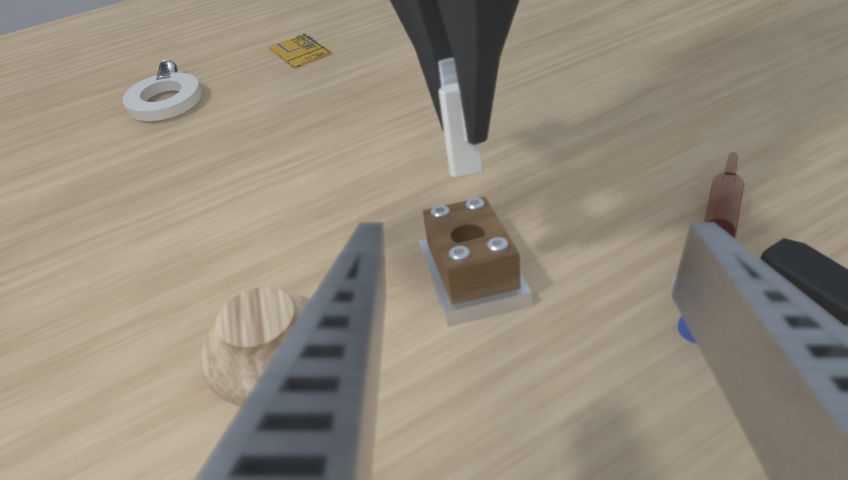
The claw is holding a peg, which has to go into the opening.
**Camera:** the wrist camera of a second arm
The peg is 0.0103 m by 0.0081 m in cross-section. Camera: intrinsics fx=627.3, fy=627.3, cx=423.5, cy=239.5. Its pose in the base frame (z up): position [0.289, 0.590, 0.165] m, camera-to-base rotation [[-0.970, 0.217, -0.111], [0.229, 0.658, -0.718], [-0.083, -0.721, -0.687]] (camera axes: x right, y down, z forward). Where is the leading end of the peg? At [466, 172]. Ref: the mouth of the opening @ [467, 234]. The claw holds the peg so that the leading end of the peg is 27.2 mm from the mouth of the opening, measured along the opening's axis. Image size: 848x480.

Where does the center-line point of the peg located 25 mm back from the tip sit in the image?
[456, 92]

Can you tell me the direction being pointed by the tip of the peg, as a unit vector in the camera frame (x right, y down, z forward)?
[0.14, 0.88, 0.45]

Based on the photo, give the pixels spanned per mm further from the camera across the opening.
1.7

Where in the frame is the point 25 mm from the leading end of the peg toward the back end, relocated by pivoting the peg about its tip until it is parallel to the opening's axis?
[459, 95]

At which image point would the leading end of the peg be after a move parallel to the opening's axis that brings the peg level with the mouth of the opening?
[472, 243]

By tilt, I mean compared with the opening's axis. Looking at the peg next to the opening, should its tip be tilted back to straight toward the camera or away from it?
Its tip should be tilted back away from the camera.

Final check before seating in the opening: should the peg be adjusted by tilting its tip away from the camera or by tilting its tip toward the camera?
It should be adjusted by tilting its tip 8° away from the camera.

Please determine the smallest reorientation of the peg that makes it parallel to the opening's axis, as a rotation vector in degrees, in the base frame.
[-8, 0, 0]

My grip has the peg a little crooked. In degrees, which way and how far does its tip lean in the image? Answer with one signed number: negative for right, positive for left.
-2°

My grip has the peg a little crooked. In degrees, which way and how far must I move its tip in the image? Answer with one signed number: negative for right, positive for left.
2°

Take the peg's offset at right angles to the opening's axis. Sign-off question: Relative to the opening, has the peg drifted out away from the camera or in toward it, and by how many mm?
In toward the camera, 5.4 mm

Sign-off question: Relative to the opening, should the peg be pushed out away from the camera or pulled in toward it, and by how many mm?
Out away from the camera, 5.4 mm

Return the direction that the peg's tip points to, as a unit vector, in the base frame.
[0.00, 0.28, -0.96]

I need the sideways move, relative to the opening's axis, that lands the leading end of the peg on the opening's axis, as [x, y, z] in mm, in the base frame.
[0.1, -5.5, -0.8]
